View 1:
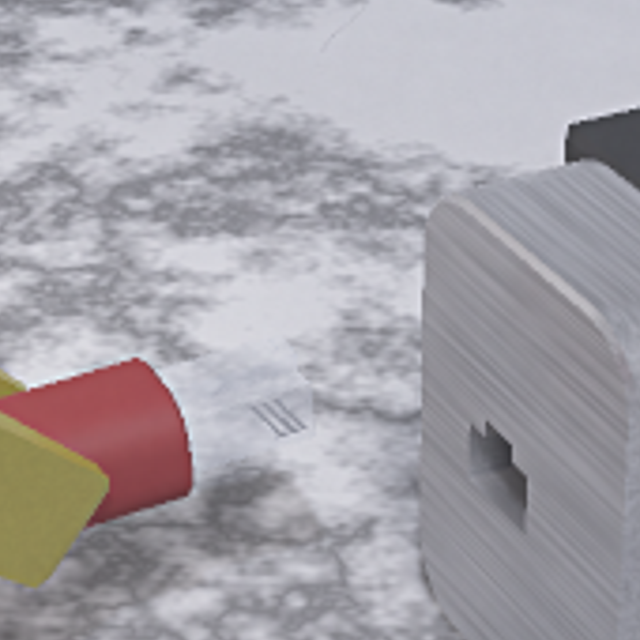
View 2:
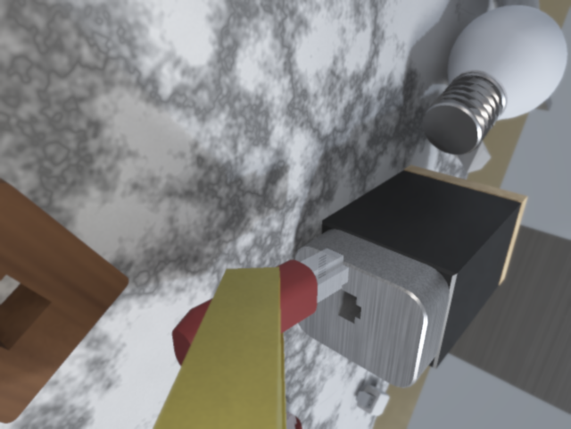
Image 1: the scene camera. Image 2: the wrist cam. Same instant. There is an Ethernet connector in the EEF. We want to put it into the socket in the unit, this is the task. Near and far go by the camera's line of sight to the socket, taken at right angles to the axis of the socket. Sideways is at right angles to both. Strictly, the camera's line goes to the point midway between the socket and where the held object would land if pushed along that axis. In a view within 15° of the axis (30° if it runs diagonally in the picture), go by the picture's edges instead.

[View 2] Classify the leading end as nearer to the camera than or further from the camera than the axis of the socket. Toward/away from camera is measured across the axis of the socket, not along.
Nearer
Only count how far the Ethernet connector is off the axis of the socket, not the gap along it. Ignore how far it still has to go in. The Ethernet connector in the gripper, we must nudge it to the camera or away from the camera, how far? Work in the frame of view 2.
Away from the camera, 20.7 mm.
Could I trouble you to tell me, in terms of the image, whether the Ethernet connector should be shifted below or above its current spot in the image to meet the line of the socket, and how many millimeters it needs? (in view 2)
Below, 12.3 mm
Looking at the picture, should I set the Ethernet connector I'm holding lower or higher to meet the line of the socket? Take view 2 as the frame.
lower
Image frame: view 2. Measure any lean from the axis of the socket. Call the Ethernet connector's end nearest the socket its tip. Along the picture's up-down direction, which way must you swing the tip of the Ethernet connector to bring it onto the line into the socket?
Upward
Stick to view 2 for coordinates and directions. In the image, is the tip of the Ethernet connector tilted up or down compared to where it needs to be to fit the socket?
down
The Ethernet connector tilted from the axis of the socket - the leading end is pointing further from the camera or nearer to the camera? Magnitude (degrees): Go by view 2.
0°
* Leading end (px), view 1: [294, 386]
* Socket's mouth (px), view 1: [497, 478]
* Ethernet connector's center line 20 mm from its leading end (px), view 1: [122, 438]
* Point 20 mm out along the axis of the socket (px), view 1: [327, 527]
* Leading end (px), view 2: [335, 267]
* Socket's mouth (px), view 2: [347, 306]
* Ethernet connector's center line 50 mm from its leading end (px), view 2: [202, 341]
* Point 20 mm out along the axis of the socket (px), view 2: [312, 336]
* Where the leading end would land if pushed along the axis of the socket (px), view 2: [356, 251]
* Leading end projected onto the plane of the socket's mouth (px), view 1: [391, 360]
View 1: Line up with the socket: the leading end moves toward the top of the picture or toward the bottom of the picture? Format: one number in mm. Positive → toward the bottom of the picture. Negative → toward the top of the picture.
15.3
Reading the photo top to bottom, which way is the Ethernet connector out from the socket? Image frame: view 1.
Toward the top
